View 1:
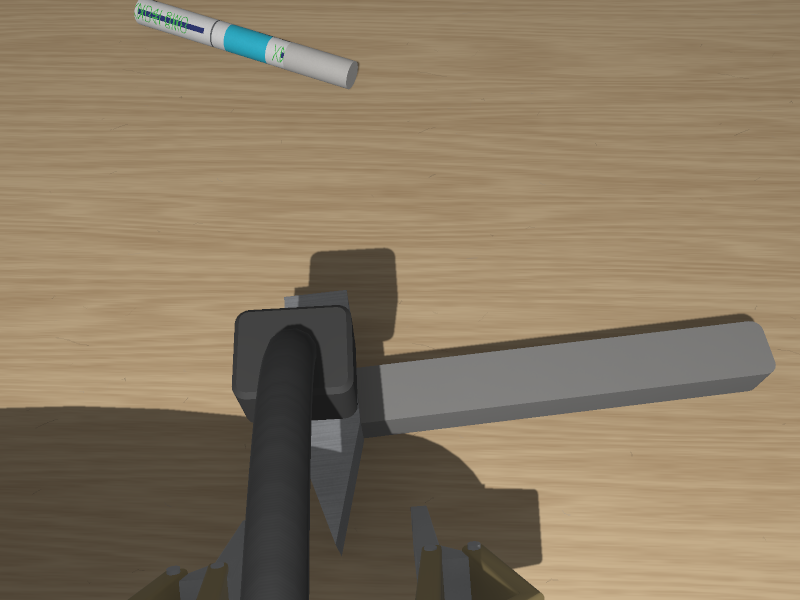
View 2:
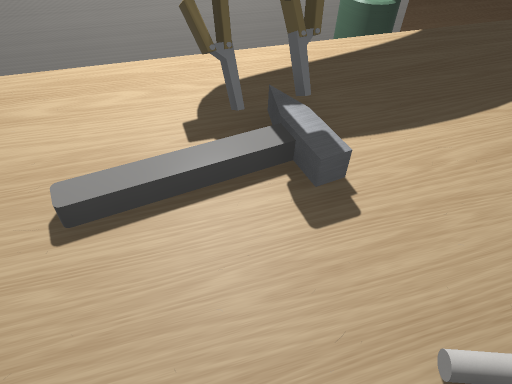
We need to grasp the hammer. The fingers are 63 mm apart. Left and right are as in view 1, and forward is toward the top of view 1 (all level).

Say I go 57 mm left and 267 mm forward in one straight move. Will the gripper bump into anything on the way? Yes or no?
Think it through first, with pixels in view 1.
Path of the gripper's tip: (336, 536) to (255, 59)
Height above the table: 13 mm to 13 mm
After 39 mm, a finger hits the hammer at (392, 420).
Answer: Yes
